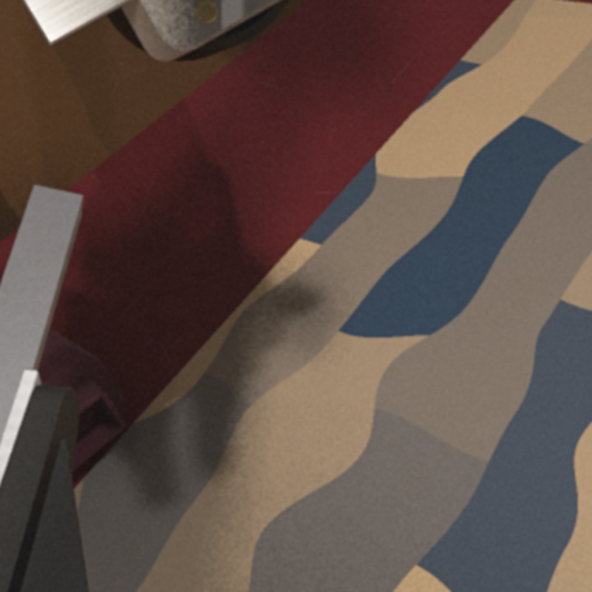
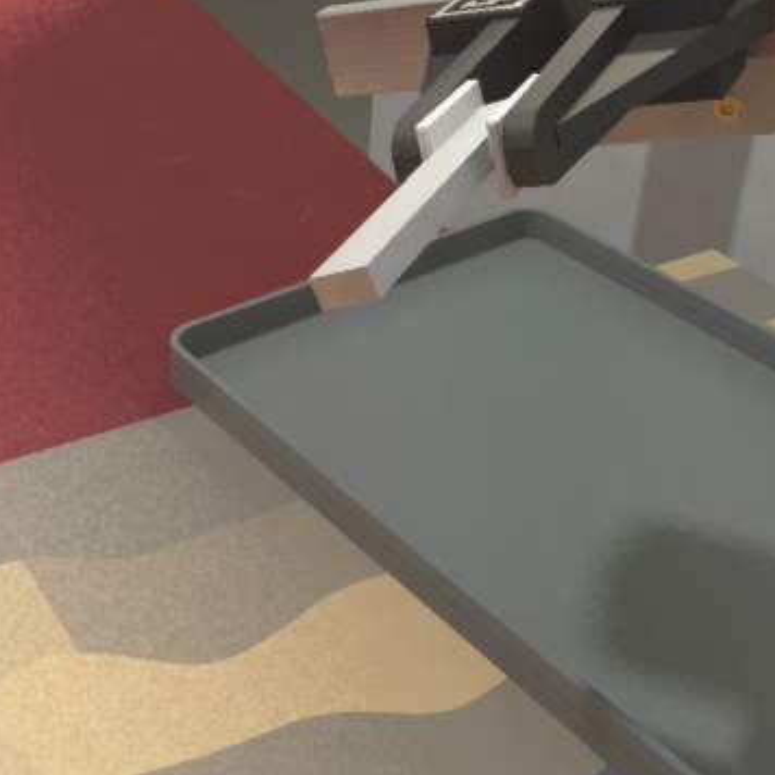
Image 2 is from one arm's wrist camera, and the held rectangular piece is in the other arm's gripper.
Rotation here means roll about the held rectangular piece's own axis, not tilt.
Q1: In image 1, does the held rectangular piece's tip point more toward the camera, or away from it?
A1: Away

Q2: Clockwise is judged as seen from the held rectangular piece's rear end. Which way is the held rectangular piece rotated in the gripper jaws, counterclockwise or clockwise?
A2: Clockwise

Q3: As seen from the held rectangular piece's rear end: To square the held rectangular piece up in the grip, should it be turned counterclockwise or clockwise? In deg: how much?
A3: Counterclockwise, 10°
